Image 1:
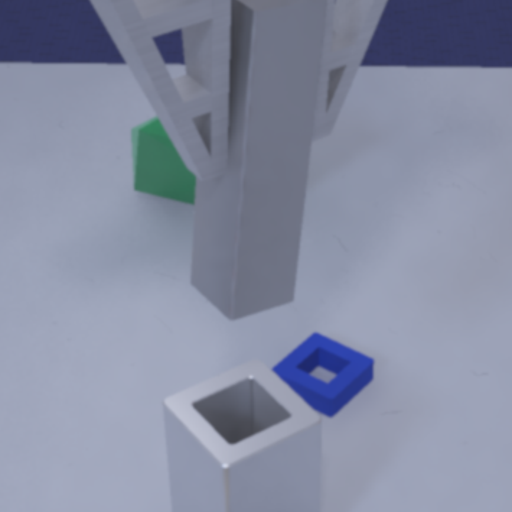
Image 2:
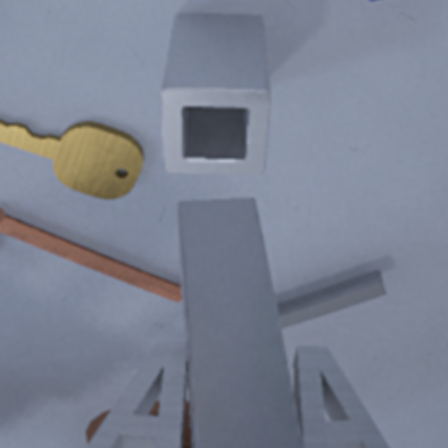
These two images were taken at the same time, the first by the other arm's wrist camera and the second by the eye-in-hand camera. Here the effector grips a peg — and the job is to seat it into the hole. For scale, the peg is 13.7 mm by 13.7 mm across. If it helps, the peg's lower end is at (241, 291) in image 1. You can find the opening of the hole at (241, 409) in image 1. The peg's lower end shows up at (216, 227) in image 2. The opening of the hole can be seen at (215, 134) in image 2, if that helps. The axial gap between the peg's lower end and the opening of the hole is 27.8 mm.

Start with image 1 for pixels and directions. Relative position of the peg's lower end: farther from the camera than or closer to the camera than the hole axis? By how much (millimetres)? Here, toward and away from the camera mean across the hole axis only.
Farther, 0.4 mm
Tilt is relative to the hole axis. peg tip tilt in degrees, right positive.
-6
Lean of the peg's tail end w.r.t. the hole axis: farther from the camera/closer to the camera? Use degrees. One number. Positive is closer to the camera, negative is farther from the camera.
-4
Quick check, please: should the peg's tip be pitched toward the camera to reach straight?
No
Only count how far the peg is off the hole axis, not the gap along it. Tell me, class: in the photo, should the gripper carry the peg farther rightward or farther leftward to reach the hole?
It should carry it farther leftward.
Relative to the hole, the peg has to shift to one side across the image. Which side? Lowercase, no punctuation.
left
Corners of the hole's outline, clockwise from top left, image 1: (190, 403), (251, 375), (293, 415), (230, 445)
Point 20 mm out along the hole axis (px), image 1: (238, 327)
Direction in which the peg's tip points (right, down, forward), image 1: [-0.10, 0.79, 0.61]
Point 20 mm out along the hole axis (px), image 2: (212, 197)
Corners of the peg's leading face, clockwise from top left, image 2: (177, 201), (256, 197), (251, 251), (178, 254)
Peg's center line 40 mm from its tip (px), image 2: (241, 428)
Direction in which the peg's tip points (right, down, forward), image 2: [-0.06, -0.68, 0.73]
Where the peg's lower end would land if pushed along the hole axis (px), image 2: (219, 135)
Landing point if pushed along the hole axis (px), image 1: (245, 408)
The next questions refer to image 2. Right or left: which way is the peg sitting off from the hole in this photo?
right
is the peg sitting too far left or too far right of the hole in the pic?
too far right
